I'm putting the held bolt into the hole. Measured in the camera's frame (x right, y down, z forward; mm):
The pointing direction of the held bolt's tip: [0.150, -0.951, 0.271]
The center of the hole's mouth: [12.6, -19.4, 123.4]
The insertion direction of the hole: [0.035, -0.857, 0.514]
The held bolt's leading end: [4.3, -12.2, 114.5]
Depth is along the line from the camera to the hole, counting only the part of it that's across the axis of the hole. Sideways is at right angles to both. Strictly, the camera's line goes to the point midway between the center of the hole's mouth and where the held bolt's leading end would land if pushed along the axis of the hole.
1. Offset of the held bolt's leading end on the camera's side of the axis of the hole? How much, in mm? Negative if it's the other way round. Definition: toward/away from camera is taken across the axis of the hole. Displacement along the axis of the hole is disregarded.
4.4

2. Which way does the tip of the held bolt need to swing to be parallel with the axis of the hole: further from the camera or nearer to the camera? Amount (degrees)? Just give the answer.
Further, 15 deg

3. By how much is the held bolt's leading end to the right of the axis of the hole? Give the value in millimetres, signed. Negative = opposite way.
-7.7

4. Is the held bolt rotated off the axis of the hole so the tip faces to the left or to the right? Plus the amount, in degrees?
Right, 8 deg
